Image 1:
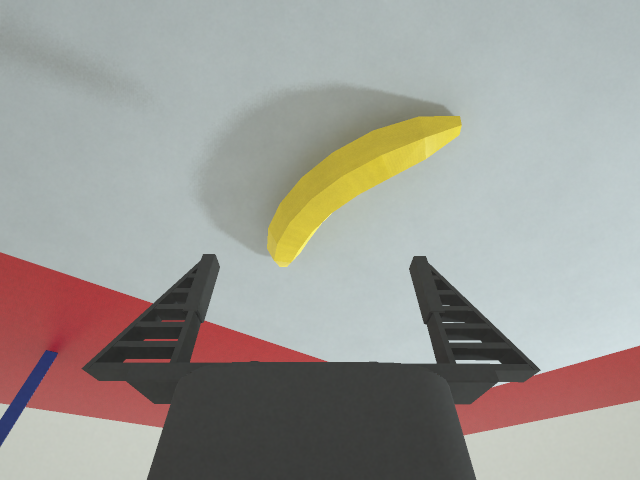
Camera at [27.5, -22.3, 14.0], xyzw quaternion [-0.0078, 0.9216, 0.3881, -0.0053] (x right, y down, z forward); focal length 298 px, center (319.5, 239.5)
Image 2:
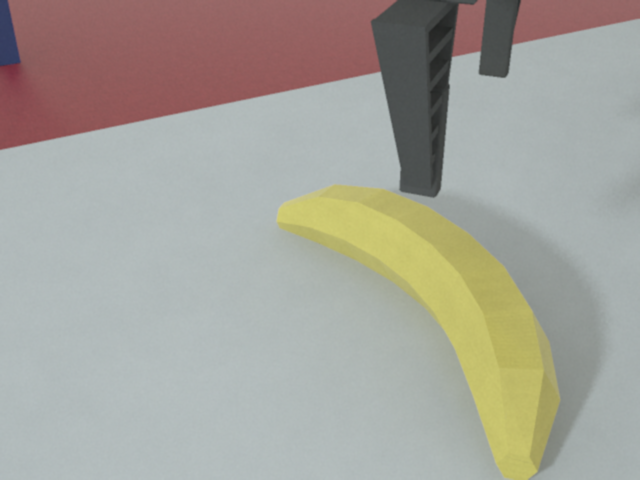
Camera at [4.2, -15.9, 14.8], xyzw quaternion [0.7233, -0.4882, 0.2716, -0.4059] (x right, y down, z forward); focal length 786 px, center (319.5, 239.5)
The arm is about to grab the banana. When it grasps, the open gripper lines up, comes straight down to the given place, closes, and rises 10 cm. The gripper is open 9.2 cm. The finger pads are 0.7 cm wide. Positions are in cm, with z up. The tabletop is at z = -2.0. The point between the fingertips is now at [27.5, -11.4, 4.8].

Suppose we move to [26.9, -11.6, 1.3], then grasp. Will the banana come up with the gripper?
No

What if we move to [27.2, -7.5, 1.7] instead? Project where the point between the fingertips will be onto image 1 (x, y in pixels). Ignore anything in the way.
[320, 264]

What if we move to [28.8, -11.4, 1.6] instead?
[292, 216]
